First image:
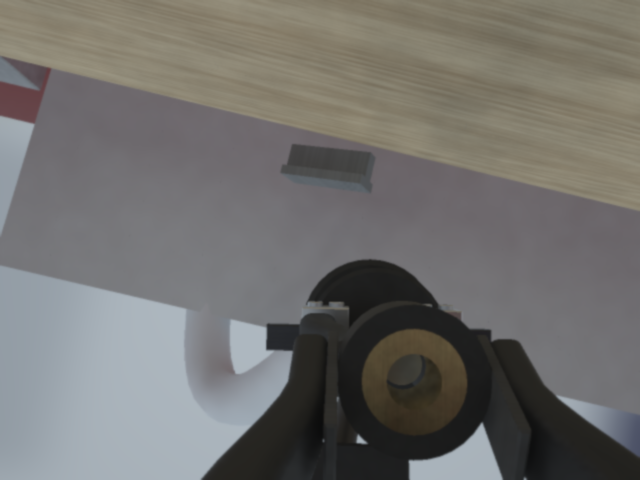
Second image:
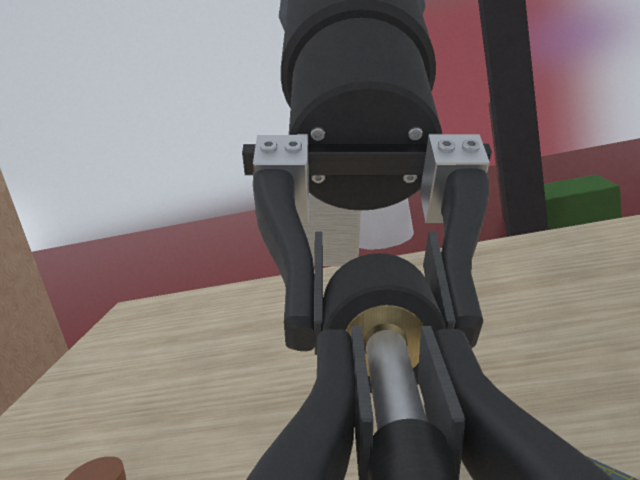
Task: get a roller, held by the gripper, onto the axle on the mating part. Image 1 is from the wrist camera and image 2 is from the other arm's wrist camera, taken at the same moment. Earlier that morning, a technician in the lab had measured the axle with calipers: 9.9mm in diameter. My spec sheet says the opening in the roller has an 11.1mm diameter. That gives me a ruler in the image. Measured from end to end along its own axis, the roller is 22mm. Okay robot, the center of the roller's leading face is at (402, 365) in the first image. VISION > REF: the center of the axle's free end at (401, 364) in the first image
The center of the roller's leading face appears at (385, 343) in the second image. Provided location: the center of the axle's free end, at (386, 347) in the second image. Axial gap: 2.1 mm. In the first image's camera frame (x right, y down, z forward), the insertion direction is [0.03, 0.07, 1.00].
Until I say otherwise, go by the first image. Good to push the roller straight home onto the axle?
Yes. It's lined up and straight, so slide it straight on.
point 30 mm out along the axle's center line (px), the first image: (418, 387)
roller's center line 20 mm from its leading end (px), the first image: (413, 380)
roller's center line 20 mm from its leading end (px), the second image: (377, 306)
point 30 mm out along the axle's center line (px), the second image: (375, 294)
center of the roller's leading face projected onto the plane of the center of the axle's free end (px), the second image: (386, 347)
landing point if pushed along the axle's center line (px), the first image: (401, 364)
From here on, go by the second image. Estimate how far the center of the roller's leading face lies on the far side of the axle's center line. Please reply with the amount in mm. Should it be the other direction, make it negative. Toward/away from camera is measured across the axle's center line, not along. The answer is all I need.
0
